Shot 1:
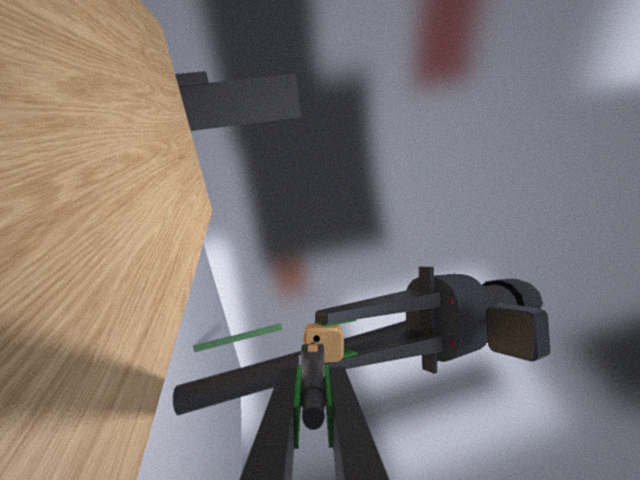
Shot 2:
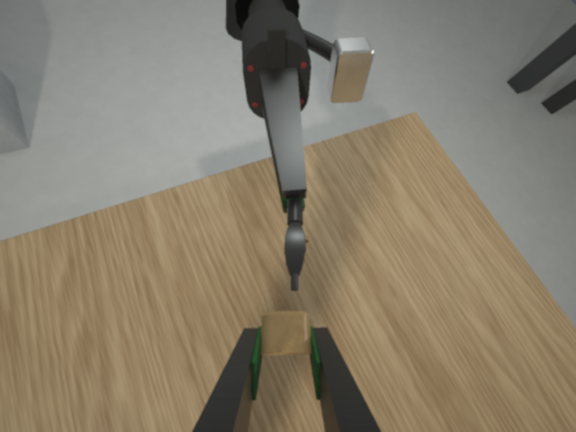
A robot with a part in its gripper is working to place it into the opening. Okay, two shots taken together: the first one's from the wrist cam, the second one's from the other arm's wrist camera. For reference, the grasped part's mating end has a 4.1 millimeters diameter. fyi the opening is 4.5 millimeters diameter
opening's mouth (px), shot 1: (316, 338)
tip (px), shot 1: (312, 345)
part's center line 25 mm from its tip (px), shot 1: (312, 358)
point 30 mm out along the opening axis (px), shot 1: (317, 354)
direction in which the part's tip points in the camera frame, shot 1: [-0.02, 0.10, 0.99]
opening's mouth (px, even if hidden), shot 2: (294, 316)
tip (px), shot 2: (294, 290)
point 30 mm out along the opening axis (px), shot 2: (293, 258)
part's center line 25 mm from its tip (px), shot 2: (294, 245)
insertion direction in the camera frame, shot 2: [0.01, 0.86, -0.51]
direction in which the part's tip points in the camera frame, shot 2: [-0.02, 0.86, -0.51]
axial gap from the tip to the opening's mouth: 14 mm
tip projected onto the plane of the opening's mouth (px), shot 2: (295, 317)
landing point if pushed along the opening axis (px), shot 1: (312, 338)
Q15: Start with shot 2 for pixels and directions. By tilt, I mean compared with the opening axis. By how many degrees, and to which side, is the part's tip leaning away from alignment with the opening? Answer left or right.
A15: 2 degrees, left
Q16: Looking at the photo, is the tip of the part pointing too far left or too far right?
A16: It's pointing too far left.
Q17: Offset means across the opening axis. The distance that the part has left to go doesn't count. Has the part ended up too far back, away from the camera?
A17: Yes
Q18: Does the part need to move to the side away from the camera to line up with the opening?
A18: No
